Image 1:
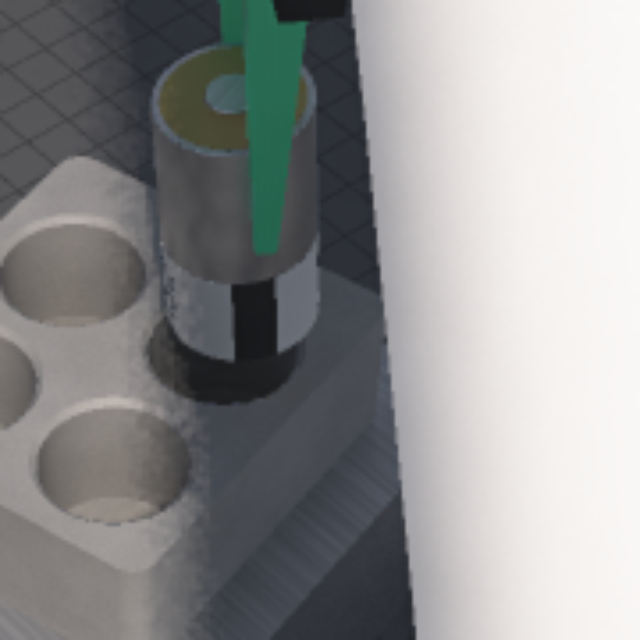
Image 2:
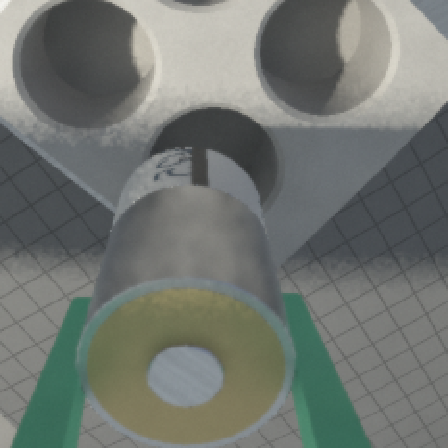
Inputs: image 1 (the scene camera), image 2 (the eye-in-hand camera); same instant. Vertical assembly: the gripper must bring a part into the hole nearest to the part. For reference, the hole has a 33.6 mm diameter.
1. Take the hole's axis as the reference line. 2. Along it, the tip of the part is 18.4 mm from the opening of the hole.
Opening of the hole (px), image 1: [223, 344]
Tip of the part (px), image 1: [242, 305]
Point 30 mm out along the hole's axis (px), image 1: [226, 247]
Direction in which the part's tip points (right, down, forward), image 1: [0.13, 0.60, 0.79]
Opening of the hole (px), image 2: [213, 171]
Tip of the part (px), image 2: [189, 214]
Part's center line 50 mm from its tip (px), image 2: [186, 333]
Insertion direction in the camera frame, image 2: [-0.01, -0.33, 0.95]
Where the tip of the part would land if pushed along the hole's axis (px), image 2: [188, 182]
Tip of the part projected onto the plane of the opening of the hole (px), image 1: [240, 363]

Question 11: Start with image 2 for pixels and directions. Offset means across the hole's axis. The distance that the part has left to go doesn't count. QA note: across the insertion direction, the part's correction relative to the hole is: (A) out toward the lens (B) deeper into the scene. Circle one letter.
A

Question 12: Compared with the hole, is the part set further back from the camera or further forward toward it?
Further back

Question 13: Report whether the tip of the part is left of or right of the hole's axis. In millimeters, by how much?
Left, 6.5 mm

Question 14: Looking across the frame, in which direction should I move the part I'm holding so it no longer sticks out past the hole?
To the right.

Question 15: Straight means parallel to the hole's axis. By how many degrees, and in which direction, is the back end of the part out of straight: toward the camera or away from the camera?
4°, toward the camera

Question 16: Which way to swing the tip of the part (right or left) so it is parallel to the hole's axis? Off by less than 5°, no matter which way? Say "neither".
neither

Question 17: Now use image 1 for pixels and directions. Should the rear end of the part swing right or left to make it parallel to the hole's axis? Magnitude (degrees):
Right, 3°

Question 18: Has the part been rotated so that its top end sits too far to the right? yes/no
no
